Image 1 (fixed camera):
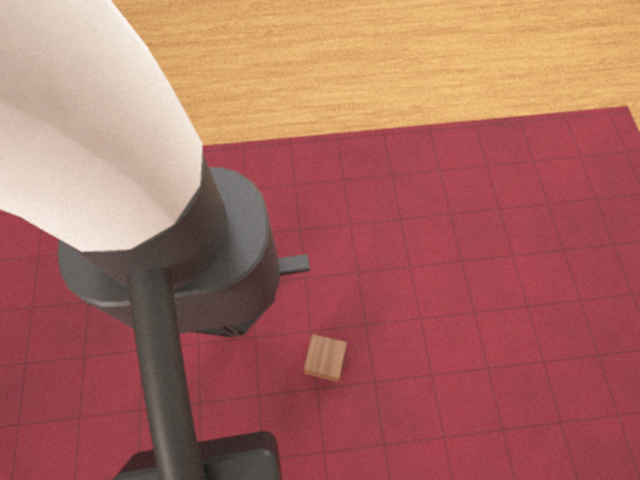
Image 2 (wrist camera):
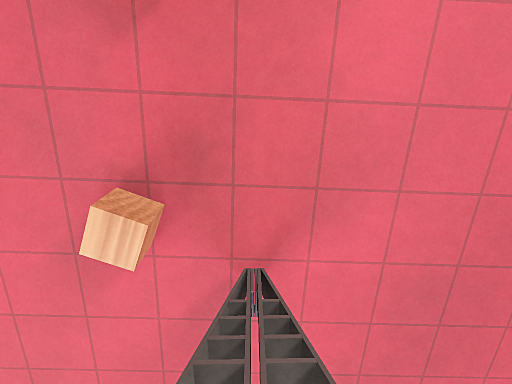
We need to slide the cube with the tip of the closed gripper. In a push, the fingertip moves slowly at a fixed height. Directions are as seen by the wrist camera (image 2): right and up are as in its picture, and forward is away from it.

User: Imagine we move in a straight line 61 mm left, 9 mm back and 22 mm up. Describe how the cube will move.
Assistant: It slides, and turns clockwise by about 40° (seen from above).
